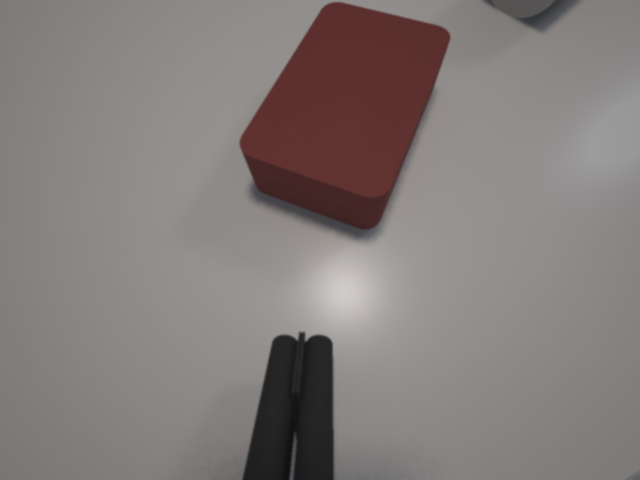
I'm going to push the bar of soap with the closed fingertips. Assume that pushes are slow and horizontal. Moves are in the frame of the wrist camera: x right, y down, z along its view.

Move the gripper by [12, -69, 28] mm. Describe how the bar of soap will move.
It slides along with almost no turn.
